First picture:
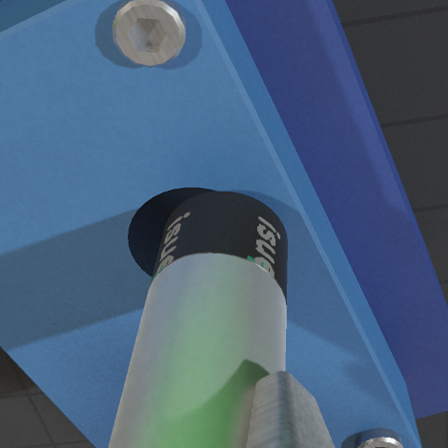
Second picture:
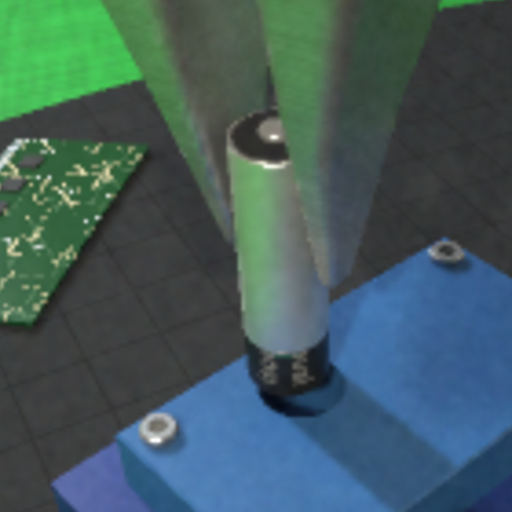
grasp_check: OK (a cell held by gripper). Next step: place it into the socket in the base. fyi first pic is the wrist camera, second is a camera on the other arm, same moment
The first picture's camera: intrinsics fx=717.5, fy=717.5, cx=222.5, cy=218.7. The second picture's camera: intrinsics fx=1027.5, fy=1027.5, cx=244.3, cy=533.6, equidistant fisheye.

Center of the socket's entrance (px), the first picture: x=193, y=241
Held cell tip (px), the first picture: x=225, y=240
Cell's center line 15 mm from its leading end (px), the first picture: x=212, y=333
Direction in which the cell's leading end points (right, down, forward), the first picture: [0.09, -0.58, 0.81]
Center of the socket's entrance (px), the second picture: x=301, y=386
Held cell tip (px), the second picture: x=288, y=367
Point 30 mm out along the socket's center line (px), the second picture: x=296, y=248
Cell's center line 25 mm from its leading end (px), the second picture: x=283, y=262
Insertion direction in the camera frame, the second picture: [0.07, 0.61, 0.79]
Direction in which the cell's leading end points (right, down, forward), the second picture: [0.06, 0.54, 0.84]
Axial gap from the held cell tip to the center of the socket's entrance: 1.6 mm
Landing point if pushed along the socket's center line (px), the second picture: x=288, y=373
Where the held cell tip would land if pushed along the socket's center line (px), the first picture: x=225, y=232
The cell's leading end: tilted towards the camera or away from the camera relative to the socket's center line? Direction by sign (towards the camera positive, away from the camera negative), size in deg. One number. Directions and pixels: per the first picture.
-0.9
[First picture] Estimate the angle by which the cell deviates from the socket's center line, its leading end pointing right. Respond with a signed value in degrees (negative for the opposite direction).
4.8
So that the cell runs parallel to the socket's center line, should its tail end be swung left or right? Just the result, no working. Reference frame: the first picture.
Right
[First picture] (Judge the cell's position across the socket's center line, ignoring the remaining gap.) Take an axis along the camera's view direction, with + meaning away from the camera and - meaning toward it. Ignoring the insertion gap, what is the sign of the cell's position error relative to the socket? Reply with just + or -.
-
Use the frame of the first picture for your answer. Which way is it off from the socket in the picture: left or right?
Right
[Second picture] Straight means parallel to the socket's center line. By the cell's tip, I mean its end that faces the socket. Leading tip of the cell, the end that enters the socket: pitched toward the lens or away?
Away
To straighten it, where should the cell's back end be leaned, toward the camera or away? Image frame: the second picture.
It should be leaned away from the camera.
